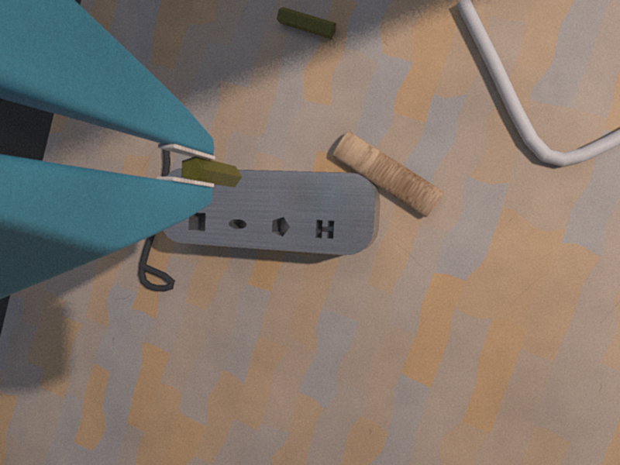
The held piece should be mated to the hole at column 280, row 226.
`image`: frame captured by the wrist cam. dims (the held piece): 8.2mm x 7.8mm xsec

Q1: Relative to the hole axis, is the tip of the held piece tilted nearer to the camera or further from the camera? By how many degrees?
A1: 0°
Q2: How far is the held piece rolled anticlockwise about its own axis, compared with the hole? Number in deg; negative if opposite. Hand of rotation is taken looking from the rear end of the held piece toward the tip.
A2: 0
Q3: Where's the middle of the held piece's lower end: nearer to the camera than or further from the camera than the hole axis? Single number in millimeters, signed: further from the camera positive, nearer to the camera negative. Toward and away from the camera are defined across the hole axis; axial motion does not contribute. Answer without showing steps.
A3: 7
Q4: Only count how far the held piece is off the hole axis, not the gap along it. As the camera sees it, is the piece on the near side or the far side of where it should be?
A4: the far side
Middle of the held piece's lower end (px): x=232, y=176
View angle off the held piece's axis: 25°
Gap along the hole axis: 44 mm
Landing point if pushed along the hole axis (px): x=269, y=185
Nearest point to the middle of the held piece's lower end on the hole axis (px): x=245, y=228
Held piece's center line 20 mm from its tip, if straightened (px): x=208, y=171
